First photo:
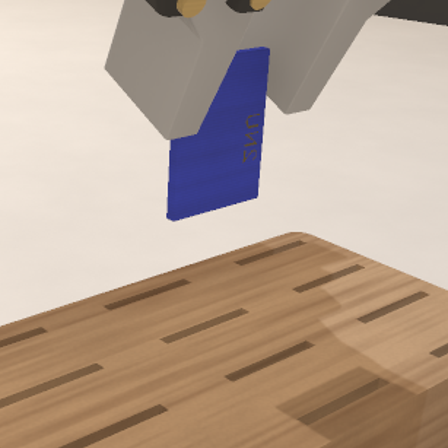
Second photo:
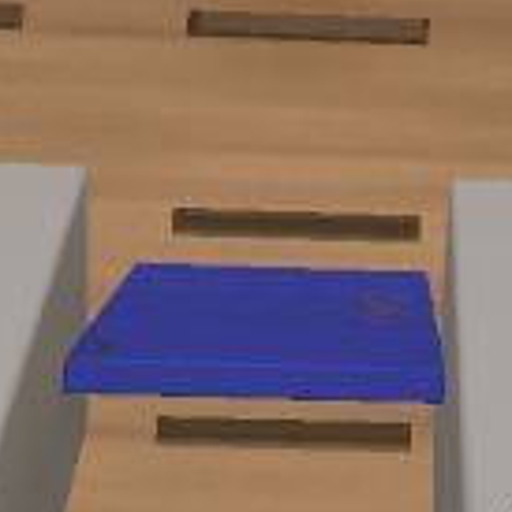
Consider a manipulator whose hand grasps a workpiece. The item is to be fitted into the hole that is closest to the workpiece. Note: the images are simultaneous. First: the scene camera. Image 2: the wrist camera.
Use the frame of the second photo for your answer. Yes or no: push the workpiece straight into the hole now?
Yes. It's lined up and straight, so push it straight in.
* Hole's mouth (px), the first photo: [206, 325]
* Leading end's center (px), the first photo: [213, 208]
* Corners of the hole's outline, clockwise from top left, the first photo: [159, 339], [241, 307], [250, 312], [167, 344]
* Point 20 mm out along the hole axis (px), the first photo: [211, 239]
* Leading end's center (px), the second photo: [281, 280]
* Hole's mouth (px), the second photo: [296, 225]
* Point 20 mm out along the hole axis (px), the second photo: [286, 264]
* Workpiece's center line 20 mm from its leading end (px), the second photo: [266, 336]
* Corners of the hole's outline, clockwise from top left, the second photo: [173, 207], [420, 215], [419, 243], [171, 235]
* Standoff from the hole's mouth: 27 mm
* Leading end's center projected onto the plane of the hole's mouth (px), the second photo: [296, 225]
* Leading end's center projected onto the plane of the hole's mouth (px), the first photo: [206, 325]
